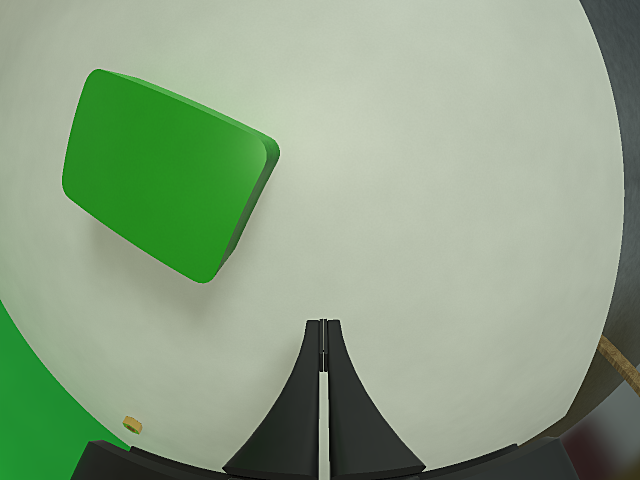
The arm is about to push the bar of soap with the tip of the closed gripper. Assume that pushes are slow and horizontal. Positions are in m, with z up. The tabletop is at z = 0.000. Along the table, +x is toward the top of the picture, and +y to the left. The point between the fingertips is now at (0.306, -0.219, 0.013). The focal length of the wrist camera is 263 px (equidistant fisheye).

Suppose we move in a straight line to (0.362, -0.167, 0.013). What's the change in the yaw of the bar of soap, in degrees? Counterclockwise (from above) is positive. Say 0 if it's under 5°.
0

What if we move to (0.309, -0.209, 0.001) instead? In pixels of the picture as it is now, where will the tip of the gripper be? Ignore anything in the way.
(302, 306)

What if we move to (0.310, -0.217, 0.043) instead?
(316, 376)
